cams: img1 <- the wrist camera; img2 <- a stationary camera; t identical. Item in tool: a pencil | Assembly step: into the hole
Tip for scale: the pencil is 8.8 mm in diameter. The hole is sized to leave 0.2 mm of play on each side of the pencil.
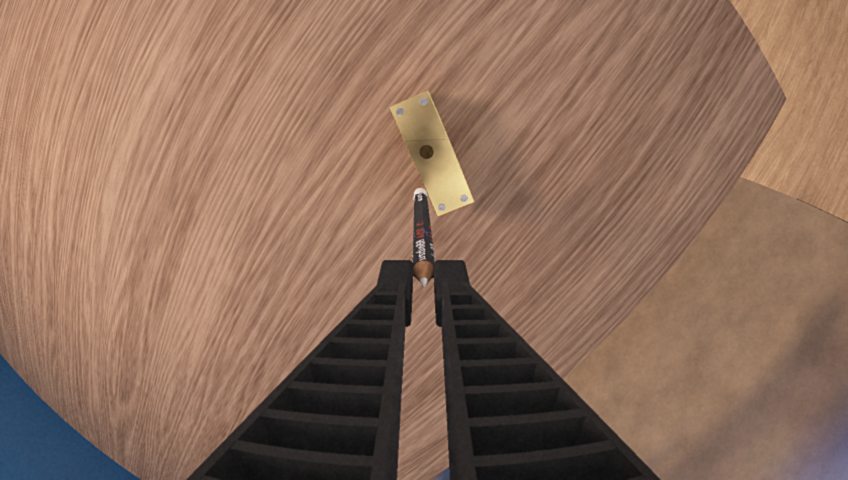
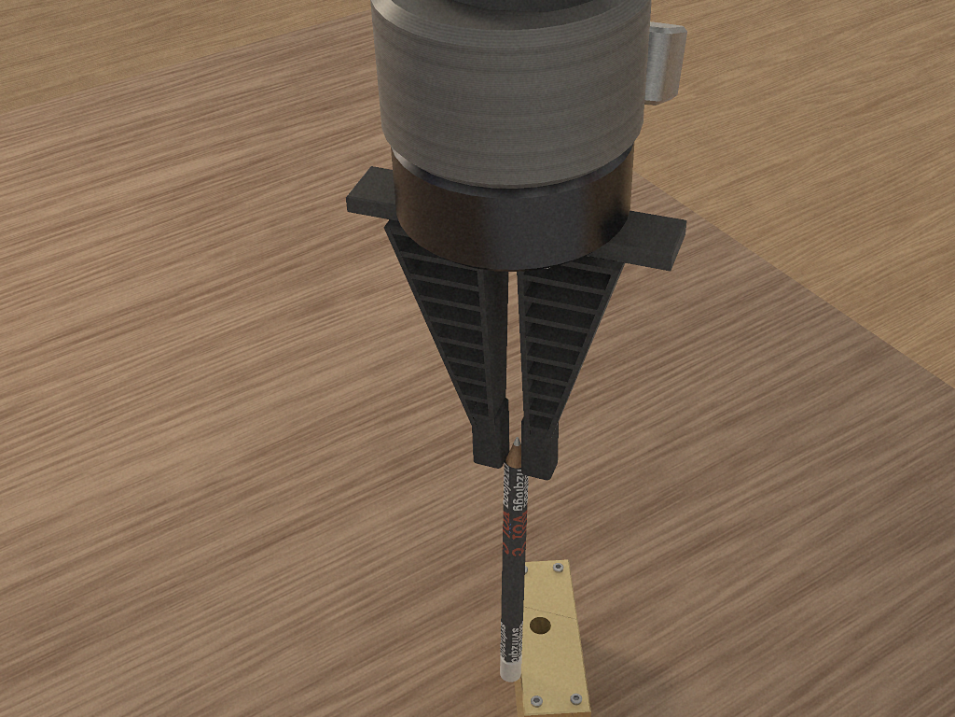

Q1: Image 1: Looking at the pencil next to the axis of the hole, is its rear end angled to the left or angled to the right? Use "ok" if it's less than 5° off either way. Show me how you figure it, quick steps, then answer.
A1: Leading end at [420, 194]
50 mm back along its center line: [421, 214]
If it were straight, that would be at [420, 217]
The difference has a component of 1.2 px to the right
At about 1.89 px/mm, that's 1.2 / 1.89 = 0.6 mm
Its rear end leans asin(0.6 / 50) = 1° that way, so its leading end points to the left
Answer: ok

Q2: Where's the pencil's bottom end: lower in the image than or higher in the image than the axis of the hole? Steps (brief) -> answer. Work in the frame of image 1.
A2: Leading end at [420, 194], hole at [426, 152]
Gap along the axis ≈ 0.3 mm
Pushed straight in, it lands at [420, 194]
Its miss has a component of 42.2 px toward the bottom of the picture
Scale that way ≈ 1.5 px/mm
Offset = 42.2 / 1.5 = 28.1 mm
Answer: lower

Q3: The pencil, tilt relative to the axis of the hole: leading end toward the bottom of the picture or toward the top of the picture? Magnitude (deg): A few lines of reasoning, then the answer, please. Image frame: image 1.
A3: Leading end at [420, 194]
50 mm back along its center line: [421, 214]
If it were straight, that would be at [420, 217]
The difference has a component of 2.5 px toward the top of the picture
At about 1.8 px/mm, that's 2.5 / 1.8 = 1.4 mm
Its rear end leans asin(1.4 / 50) = 2° that way, so its leading end points toward the bottom of the picture
Answer: down, 2°
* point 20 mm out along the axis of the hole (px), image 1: [426, 156]
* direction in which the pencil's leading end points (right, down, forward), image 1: [-0.02, -0.36, 0.93]
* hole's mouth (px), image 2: [540, 625]
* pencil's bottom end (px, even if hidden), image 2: [510, 674]
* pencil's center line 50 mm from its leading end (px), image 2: [512, 595]
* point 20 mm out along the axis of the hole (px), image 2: [540, 595]
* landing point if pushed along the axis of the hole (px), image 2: [510, 675]

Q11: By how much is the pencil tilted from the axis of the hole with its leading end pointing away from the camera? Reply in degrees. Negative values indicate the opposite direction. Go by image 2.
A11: -1
